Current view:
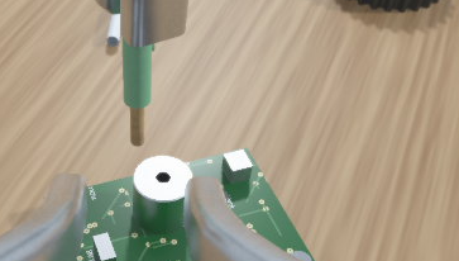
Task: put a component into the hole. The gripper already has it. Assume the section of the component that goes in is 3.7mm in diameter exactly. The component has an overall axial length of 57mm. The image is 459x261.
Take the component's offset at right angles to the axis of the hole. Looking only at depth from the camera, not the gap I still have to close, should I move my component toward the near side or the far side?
Toward the far side.

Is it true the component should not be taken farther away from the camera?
No

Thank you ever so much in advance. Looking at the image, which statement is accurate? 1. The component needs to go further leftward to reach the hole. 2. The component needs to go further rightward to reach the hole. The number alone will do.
2
